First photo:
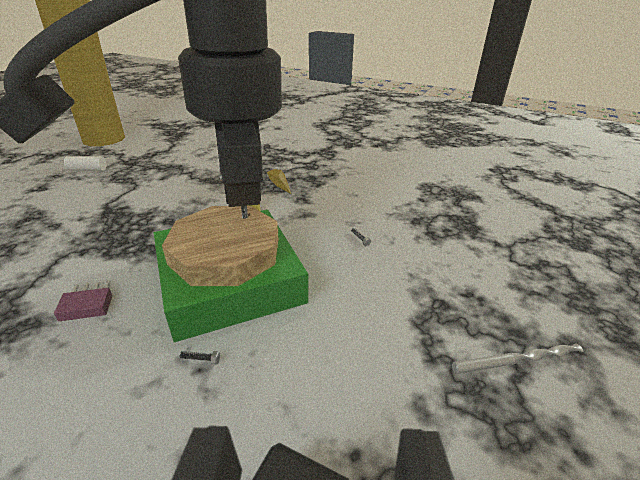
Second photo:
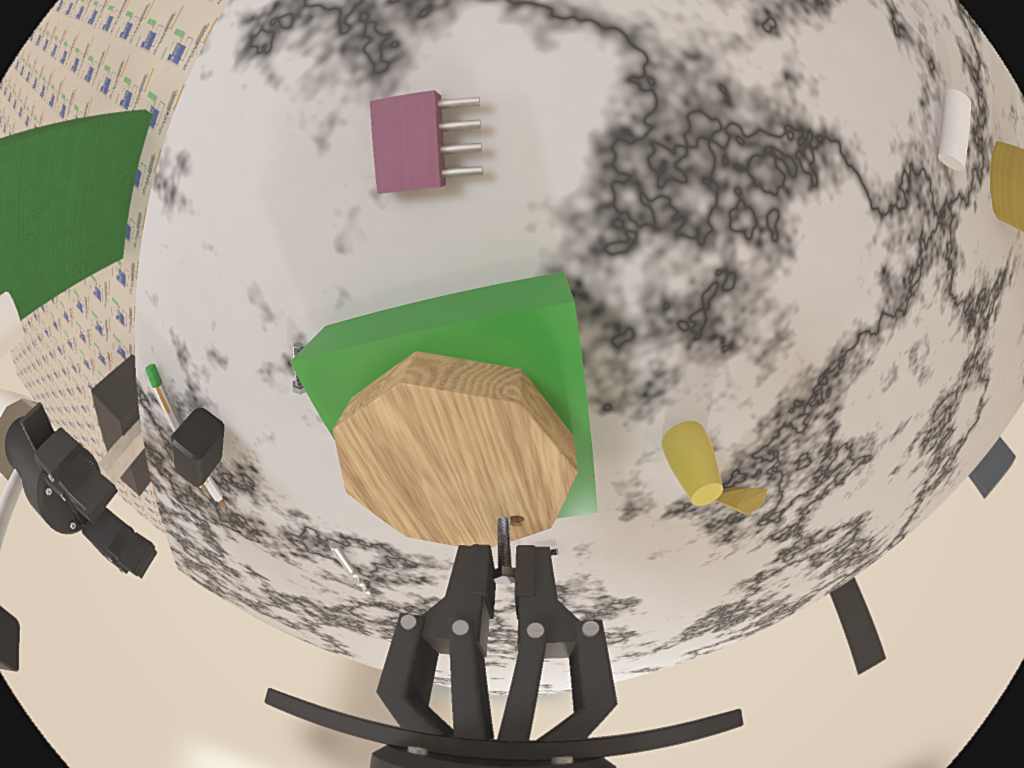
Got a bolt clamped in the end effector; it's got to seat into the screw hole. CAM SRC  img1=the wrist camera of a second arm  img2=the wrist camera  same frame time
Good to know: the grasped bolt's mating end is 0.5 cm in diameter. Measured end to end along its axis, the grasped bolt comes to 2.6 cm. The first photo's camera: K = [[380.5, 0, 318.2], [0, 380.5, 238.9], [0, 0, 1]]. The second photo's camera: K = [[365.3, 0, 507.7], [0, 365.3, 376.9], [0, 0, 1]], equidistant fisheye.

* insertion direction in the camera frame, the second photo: [0.04, -0.55, 0.84]
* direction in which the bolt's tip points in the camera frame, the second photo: [-0.03, -0.56, 0.83]
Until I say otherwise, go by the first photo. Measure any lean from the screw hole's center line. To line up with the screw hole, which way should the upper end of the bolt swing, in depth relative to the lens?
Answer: Toward the lens
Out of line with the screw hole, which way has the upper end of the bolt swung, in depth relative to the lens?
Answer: Away from the lens
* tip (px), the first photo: (245, 217)
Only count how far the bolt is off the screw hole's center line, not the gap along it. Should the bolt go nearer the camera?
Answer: No
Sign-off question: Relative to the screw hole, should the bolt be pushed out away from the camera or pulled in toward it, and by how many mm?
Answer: Out away from the camera, 5.0 mm
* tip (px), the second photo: (503, 519)
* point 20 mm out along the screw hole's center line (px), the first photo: (243, 193)
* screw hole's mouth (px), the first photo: (246, 214)
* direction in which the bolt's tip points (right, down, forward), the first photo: [-0.01, 0.86, 0.51]
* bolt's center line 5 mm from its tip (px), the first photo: (244, 212)
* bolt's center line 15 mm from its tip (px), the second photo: (504, 554)
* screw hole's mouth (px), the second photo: (516, 521)
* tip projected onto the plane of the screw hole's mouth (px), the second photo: (503, 519)
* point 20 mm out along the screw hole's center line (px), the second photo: (515, 566)
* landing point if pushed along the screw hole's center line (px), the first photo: (245, 217)
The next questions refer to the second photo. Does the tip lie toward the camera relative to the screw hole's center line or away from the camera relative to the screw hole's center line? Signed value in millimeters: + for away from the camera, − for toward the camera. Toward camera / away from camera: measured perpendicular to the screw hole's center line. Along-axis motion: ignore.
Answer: -0.8
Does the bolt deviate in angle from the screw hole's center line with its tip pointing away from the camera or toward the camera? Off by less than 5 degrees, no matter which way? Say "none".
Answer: none
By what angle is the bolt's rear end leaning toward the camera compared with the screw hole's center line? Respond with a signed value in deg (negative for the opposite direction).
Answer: -1
